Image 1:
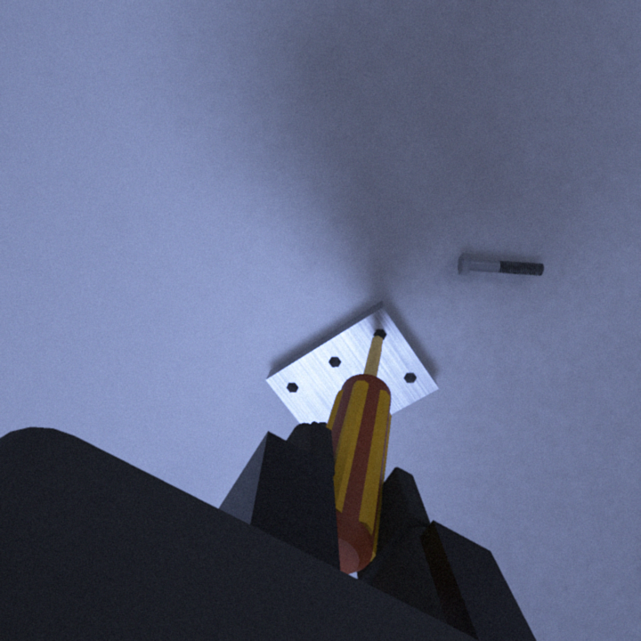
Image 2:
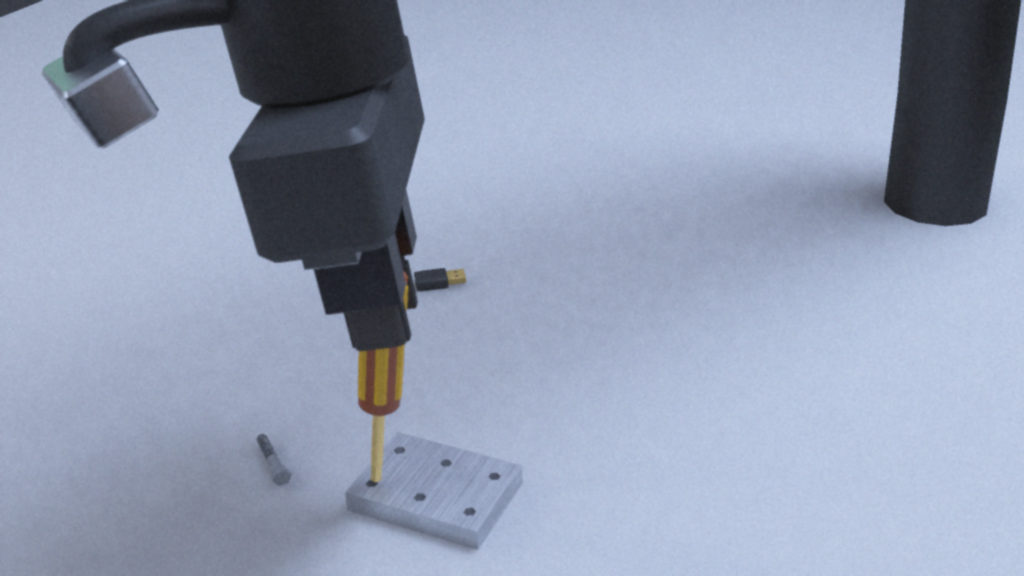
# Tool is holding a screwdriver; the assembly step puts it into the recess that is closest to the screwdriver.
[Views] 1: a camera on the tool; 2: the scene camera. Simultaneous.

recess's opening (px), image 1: (380, 334)
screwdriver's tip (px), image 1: (377, 340)
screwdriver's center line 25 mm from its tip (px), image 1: (372, 365)
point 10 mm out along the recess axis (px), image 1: (380, 342)
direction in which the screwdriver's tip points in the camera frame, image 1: [0.22, -0.40, 0.89]
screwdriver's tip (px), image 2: (376, 478)
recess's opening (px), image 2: (371, 483)
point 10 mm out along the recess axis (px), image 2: (370, 467)
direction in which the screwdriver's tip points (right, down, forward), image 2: [-0.10, 0.82, 0.56]
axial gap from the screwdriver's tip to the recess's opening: 2.8 mm
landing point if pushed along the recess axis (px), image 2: (376, 482)
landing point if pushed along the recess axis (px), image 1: (377, 338)

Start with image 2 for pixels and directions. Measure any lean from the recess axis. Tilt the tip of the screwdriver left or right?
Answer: Right

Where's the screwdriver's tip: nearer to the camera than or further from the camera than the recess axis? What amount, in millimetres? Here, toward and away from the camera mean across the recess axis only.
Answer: 0.5 mm nearer

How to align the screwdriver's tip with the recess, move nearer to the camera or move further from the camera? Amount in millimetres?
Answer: 0.5 mm further

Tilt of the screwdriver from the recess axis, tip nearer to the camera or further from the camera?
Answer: further

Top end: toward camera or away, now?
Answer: toward

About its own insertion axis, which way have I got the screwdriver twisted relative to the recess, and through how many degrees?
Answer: Counterclockwise, through 23.5 degrees.

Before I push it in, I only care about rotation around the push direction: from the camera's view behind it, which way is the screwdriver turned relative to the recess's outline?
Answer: Counterclockwise

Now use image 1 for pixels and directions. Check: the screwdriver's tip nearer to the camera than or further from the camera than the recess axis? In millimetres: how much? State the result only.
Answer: 1.9 mm further

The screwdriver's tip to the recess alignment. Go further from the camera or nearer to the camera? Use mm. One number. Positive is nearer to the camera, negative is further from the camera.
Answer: 1.9
